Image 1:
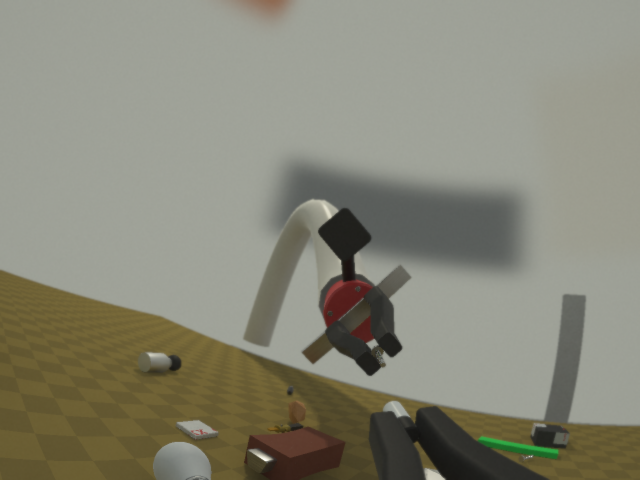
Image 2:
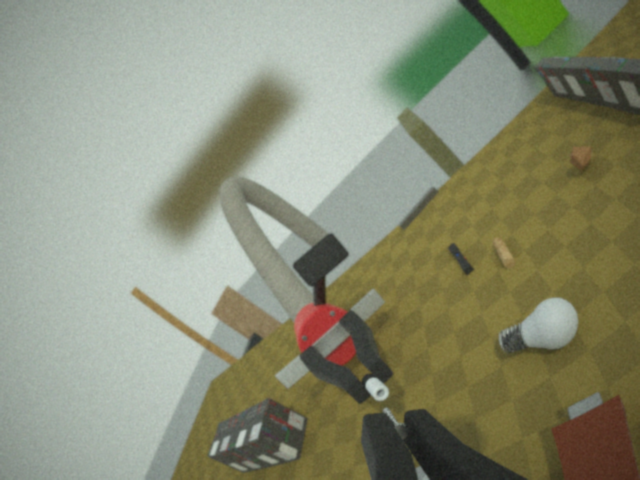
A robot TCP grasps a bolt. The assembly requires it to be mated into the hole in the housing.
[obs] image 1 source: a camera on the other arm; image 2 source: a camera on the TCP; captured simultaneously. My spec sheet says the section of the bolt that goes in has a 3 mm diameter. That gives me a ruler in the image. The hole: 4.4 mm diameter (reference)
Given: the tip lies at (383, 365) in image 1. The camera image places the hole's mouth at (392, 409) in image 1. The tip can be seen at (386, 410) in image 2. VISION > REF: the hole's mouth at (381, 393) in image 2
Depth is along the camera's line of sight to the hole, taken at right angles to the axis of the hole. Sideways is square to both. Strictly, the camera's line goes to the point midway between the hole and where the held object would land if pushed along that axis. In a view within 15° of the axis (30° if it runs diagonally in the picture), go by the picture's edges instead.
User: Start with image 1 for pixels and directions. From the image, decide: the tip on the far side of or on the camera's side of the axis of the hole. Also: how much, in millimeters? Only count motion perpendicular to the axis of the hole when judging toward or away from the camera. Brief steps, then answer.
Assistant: Image 1: tip at (383, 365), hole at (392, 409)
Image 2: tip at (386, 410), hole at (381, 393)
Let g be the gap along the axis, d the offset away from image 1's camera, and s the offset to the right in image 1
s ≈ 8.3 mm
In image 1 it looks 21.8 mm out along the axis: 0.52 g - 0.85 d + 0.05 s = 21.8
In image 2 it looks 7.0 mm out along the axis: 0.48 g + 0.72 d - 0.5 s = 7.0
Solving: g = 31.8 mm, d = -5.7 mm
So: 5.7 mm to the camera's side
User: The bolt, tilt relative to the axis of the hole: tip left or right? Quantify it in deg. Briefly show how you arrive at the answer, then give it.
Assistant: Tip at (383, 365)
20 mm back along its center line: (377, 351)
If it were straight, that would be at (374, 354)
The difference has a component of 3.8 px right
At about 1.78 px/mm, that's 3.8 / 1.78 = 2.1 mm
Its tail end leans asin(2.1 / 20) = 6° that way, so its tip points left
So: 6° left
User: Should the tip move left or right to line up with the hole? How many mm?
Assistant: 8.3 mm left
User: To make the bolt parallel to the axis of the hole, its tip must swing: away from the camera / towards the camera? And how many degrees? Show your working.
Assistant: Tip at (383, 365)
20 mm back along its center line: (377, 351)
If it were straight, that would be at (374, 354)
The difference has a component of 0.5 px towards the camera
At about 1.62 px/mm, that's 0.5 / 1.62 = 0.3 mm
Its tail end leans asin(0.3 / 20) = 1° that way, so its tip points away from the camera
So: 1° towards
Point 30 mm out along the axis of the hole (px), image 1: (376, 384)
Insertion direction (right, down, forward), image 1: [0.07, -0.05, -1.00]
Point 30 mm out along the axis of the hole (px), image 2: (403, 416)
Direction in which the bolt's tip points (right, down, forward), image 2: [-0.04, 0.10, 0.99]
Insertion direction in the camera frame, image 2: [-0.15, 0.10, 0.98]
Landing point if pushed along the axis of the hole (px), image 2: (365, 386)
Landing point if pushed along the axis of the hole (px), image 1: (402, 388)
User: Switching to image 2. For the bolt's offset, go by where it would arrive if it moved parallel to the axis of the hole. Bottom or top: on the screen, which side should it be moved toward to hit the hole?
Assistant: bottom
